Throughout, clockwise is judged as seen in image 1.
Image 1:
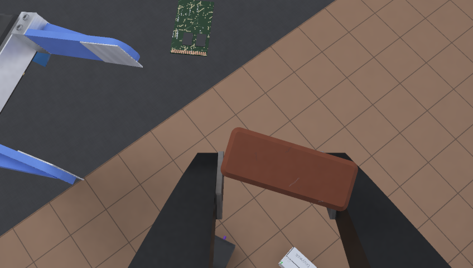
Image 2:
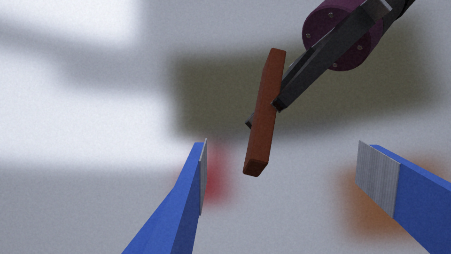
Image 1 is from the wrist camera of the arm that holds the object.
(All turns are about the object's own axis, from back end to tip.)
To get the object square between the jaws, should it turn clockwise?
No
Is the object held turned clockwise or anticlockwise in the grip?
Clockwise
